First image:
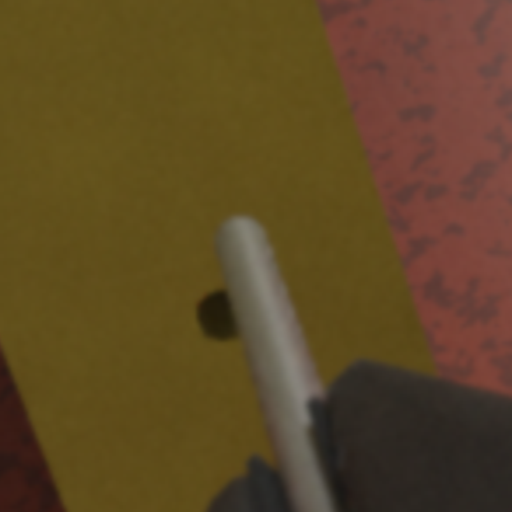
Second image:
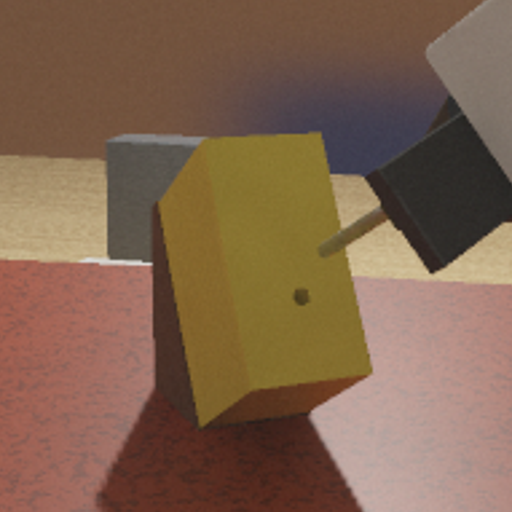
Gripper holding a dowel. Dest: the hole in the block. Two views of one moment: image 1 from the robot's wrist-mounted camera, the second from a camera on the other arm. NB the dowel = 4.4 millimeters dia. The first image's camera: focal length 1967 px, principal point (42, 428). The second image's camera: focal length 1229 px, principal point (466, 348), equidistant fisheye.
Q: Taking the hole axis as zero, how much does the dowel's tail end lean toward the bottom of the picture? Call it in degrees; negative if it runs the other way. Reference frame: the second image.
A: 3
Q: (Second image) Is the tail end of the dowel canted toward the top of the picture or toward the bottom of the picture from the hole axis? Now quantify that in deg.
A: Down, 3 degrees
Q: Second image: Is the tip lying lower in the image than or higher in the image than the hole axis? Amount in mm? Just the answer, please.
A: Higher, 10.0 mm
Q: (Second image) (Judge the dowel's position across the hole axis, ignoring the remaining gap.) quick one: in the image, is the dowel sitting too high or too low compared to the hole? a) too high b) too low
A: a
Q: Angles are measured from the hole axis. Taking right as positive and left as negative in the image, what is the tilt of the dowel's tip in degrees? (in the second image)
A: -3°
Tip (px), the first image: (239, 240)
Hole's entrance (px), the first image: (223, 316)
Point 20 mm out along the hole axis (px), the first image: (229, 383)
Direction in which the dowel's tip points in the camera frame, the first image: [0.00, -0.38, 0.93]
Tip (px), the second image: (324, 251)
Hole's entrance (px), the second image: (301, 296)
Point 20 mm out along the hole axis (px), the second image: (327, 274)
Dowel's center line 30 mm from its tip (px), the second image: (372, 219)
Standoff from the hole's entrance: 11.7 mm
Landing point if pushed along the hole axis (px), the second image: (309, 264)
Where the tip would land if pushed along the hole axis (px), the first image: (234, 209)
